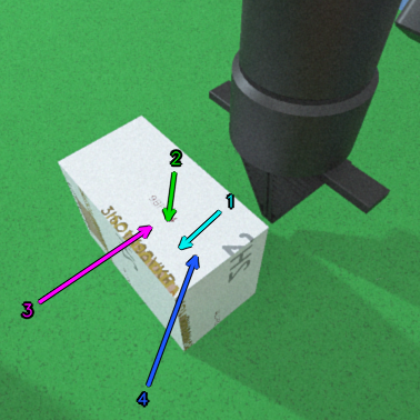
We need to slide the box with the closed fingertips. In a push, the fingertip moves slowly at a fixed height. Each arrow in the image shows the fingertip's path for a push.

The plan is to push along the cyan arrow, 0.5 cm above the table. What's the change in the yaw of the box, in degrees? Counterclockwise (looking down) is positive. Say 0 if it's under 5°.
0
